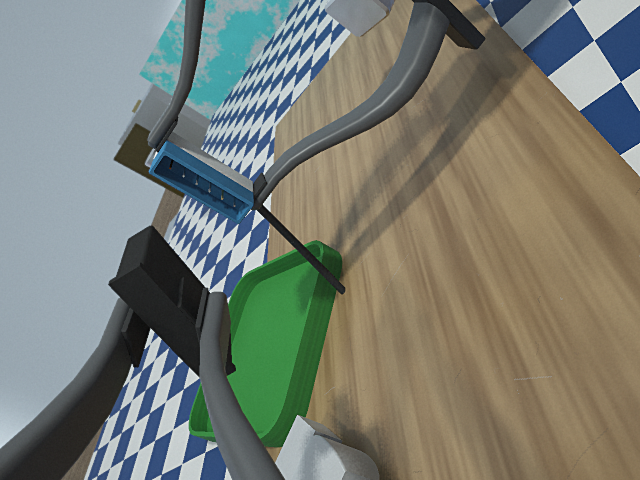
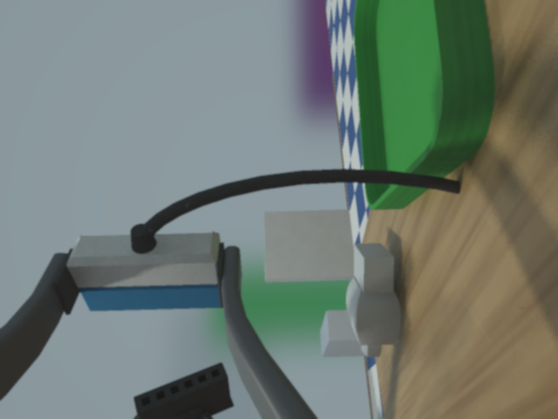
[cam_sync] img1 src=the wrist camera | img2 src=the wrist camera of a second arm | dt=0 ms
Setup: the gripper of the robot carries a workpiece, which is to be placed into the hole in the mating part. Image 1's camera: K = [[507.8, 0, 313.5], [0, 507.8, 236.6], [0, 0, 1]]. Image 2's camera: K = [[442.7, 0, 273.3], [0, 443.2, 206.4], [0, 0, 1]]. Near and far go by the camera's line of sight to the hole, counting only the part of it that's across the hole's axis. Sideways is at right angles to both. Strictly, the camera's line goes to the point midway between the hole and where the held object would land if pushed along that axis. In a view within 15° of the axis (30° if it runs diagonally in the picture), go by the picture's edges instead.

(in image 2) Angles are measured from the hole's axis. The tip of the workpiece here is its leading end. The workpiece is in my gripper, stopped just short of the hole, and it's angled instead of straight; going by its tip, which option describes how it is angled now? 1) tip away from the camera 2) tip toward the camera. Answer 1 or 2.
1

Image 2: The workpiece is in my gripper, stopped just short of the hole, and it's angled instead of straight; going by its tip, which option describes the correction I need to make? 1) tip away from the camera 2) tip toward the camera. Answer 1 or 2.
2

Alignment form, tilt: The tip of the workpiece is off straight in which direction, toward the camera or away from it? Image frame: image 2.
The tip is off straight by 5° away from the camera.

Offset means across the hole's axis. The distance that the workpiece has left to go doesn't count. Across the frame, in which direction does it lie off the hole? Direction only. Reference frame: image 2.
left

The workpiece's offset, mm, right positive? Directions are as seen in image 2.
-2.5 mm

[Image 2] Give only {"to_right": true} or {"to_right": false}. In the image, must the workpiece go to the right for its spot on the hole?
{"to_right": true}

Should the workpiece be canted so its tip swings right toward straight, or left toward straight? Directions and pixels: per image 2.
Left

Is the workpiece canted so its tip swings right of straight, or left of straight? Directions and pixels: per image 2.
Right

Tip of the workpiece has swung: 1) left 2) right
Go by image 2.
2
